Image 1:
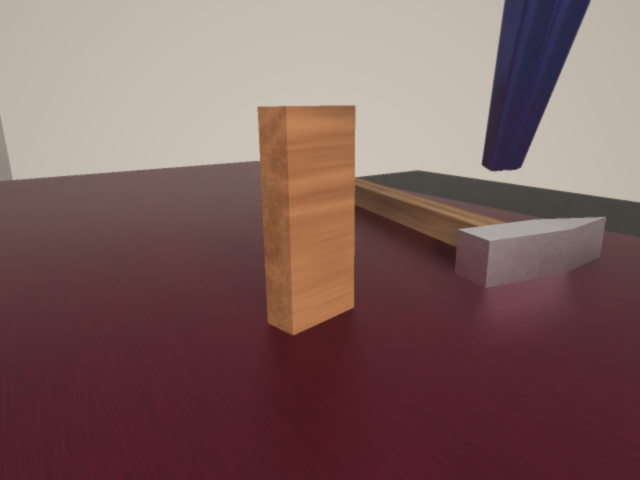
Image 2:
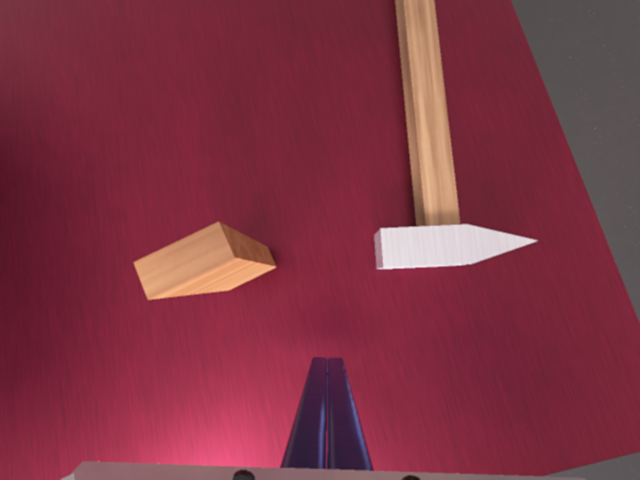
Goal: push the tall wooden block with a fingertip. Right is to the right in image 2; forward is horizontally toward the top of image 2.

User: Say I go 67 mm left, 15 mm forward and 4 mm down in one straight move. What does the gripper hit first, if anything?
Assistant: Nothing
